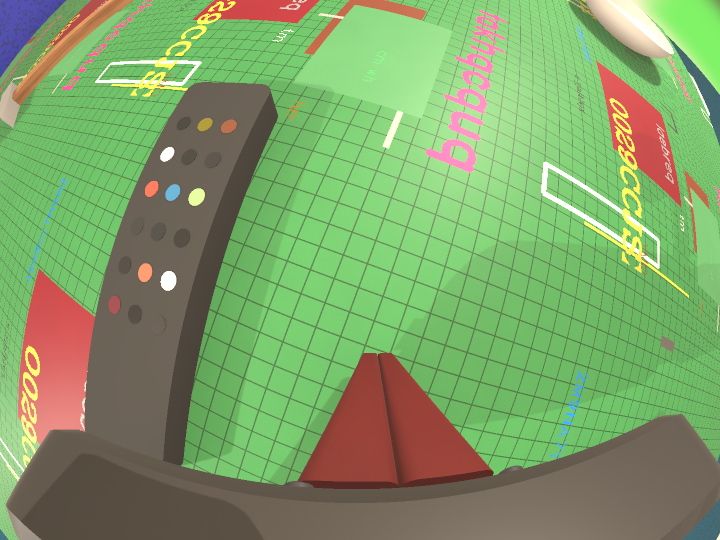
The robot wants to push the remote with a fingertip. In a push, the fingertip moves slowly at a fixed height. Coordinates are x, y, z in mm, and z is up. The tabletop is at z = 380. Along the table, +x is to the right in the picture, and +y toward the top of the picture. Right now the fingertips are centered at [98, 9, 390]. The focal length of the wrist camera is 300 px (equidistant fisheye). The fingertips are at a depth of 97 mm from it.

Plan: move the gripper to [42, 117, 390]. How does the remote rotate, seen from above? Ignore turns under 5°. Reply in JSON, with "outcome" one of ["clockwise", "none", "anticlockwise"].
{"outcome": "anticlockwise"}
